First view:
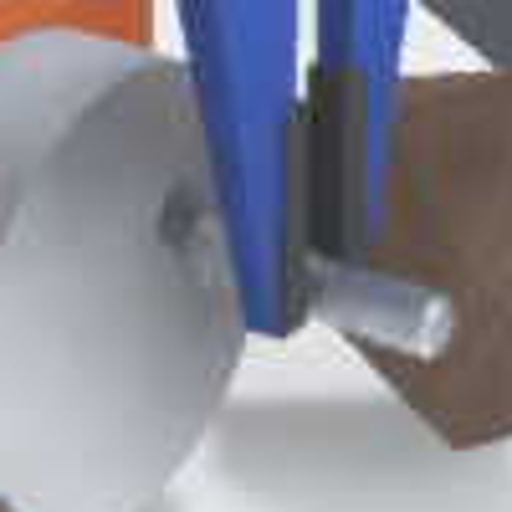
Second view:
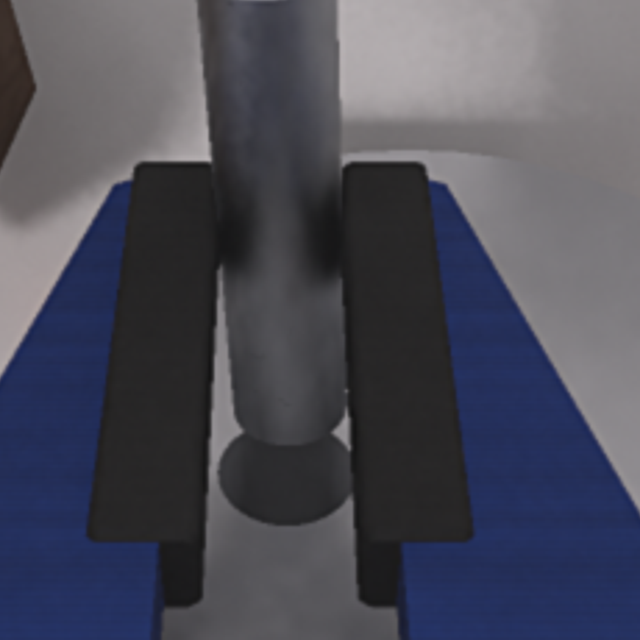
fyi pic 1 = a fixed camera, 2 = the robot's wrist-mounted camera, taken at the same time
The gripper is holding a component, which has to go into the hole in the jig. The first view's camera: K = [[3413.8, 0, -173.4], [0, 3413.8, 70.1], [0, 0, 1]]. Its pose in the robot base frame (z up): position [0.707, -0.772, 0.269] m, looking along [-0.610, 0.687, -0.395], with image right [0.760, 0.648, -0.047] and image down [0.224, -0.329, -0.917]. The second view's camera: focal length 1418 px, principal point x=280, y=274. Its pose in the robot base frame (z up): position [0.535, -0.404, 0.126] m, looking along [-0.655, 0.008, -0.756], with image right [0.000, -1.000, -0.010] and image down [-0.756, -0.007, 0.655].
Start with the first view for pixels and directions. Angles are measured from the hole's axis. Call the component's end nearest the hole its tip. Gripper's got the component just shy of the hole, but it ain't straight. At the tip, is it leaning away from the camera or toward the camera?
Toward
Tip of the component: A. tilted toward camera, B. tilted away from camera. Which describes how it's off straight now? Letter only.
A
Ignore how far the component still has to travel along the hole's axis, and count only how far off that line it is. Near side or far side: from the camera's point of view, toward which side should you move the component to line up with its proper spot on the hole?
Near side
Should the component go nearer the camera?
Yes
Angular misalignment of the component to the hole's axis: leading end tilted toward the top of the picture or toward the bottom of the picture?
Up
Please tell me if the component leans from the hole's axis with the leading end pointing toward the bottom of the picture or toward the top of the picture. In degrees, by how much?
Up, 2 degrees
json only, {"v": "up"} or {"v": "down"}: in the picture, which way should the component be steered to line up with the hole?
{"v": "up"}
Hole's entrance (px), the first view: x=181, y=214
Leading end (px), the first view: x=193, y=244
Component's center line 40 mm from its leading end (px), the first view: x=437, y=328
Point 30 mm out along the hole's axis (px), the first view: x=356, y=268
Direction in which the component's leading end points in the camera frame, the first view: [-0.79, -0.27, 0.55]
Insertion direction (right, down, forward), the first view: [-0.76, -0.22, 0.61]
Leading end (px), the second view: x=290, y=415
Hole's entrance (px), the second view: x=287, y=471
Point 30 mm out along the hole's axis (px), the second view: x=288, y=173
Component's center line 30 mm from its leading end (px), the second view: x=272, y=96
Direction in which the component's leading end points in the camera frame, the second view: [0.05, 0.79, 0.61]
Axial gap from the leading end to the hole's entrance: 2.3 mm
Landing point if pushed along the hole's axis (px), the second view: x=290, y=434
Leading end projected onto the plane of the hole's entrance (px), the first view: x=180, y=240
